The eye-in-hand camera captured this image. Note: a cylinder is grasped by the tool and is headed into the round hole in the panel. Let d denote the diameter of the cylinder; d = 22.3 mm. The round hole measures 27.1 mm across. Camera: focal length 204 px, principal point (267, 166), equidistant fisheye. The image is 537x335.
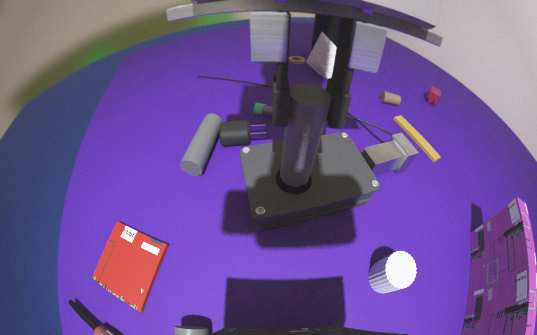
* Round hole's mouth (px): (294, 178)
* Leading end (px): (294, 174)
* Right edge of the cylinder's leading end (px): (309, 177)
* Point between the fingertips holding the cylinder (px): (306, 116)
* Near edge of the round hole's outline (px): (291, 194)
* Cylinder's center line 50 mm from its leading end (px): (305, 121)
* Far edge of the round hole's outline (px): (296, 165)
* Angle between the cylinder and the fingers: 3 degrees
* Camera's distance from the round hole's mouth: 15.1 cm
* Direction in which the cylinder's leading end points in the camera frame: [-0.03, 0.63, 0.77]
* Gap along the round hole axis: 0.4 mm
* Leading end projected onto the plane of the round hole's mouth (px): (294, 174)
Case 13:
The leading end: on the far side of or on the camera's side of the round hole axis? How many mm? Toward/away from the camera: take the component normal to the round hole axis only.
Far side, 4.0 mm
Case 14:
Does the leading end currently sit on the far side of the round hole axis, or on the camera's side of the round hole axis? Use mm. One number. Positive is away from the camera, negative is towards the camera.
4.0
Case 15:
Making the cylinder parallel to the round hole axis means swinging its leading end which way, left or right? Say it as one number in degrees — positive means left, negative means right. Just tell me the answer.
-1
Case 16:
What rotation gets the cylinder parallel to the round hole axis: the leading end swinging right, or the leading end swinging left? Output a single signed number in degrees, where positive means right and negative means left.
1
